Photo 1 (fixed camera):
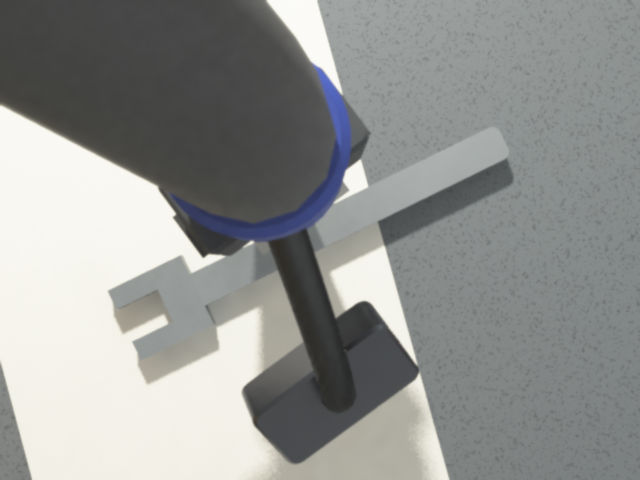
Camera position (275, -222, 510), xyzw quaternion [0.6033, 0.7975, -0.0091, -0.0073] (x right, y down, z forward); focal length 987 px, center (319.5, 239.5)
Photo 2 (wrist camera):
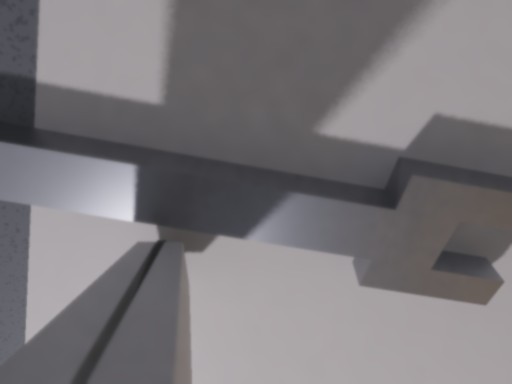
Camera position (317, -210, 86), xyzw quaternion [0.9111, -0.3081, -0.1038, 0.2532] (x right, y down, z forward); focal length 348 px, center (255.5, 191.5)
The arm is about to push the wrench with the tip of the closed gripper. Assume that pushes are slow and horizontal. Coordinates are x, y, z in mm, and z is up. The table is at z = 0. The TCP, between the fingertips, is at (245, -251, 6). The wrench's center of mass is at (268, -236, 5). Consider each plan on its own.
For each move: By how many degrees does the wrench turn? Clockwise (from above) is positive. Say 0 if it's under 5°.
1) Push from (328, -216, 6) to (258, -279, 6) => 27
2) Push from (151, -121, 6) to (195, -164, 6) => 0
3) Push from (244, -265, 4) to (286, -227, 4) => -11
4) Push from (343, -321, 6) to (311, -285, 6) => 0
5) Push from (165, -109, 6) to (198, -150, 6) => 0
